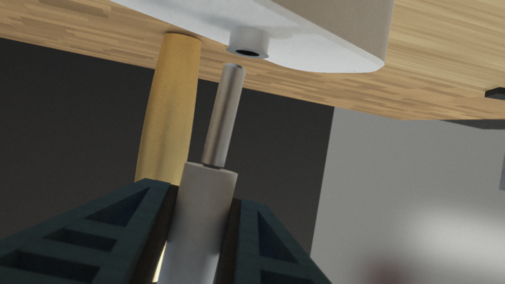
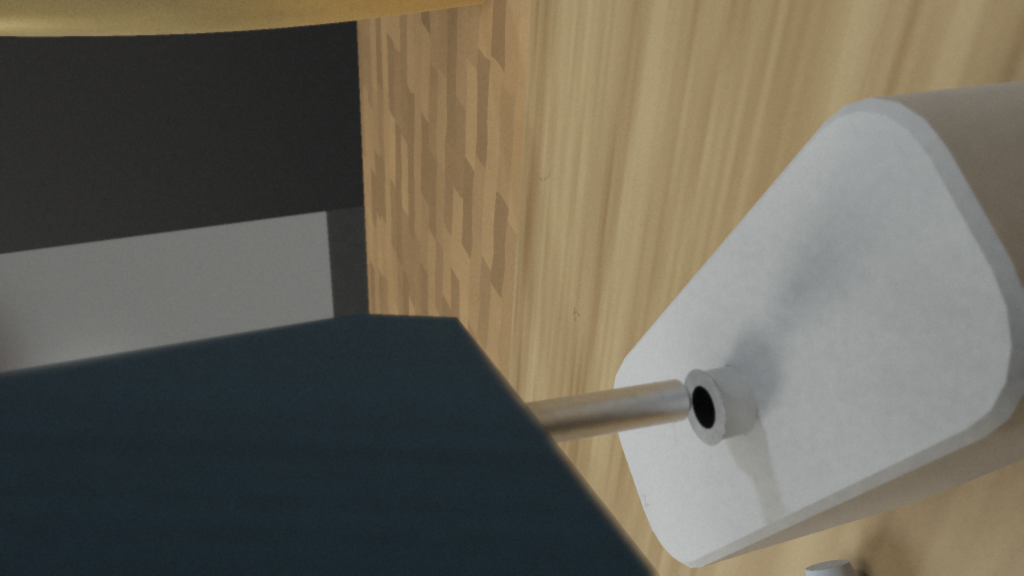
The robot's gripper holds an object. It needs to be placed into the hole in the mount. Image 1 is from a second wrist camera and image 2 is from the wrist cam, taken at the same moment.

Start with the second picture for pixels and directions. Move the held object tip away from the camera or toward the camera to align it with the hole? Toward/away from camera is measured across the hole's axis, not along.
away
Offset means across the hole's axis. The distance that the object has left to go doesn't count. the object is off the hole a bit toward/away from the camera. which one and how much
toward, 1.3 mm
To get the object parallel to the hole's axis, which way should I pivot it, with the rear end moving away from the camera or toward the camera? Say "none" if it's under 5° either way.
none
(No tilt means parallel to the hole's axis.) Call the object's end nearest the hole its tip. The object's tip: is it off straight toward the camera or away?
Away, by 2.2°.
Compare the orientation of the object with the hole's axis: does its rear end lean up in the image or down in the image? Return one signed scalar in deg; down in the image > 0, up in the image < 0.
-2.9
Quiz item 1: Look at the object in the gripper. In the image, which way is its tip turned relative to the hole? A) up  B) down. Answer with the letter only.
B
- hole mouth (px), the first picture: [247, 52]
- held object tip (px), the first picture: [235, 65]
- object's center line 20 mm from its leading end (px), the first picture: [208, 179]
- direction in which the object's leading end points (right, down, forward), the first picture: [0.22, -0.97, 0.01]
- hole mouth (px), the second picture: [703, 407]
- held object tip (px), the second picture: [683, 399]
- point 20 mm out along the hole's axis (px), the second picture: [510, 452]
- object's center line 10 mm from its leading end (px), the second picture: [588, 415]
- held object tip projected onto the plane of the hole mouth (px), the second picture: [707, 393]
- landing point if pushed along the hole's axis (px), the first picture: [237, 50]
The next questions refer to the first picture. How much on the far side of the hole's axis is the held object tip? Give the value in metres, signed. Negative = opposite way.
-0.0004
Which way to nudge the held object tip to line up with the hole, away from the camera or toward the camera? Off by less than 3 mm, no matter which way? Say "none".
none
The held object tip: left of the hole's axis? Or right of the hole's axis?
left
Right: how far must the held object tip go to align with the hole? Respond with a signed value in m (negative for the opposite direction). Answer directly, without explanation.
0.0017
